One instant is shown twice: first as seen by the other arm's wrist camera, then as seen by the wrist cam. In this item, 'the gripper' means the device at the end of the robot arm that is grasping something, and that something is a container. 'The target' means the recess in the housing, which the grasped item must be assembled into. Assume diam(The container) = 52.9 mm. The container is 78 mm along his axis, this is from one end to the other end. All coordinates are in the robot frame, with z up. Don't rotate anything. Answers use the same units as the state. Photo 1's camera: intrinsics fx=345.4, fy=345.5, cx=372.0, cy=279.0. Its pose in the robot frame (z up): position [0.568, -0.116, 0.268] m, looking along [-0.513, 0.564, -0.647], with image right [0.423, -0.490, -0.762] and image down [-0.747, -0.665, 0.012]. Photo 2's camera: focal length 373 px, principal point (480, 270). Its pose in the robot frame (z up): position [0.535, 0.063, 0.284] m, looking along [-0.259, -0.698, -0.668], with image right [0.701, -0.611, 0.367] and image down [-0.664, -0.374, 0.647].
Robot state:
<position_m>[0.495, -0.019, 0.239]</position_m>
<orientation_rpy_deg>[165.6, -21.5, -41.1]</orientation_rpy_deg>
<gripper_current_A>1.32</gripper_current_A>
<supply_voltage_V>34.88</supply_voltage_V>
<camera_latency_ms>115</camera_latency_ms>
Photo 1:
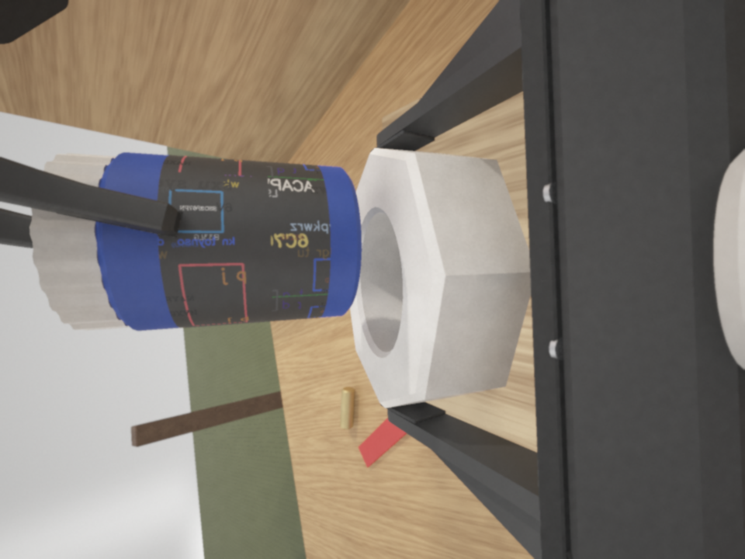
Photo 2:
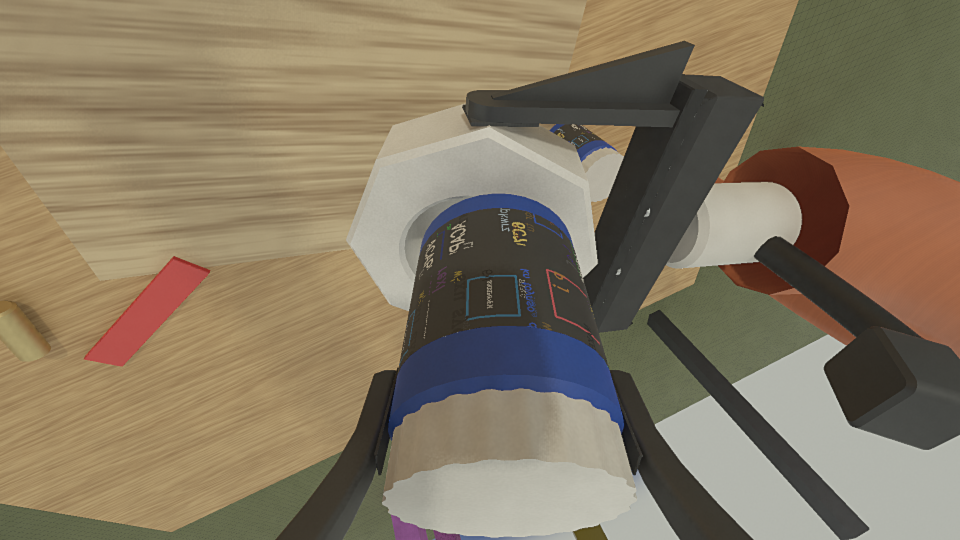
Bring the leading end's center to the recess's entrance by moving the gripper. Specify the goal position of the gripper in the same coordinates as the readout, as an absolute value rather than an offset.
[0.483, -0.028, 0.222]
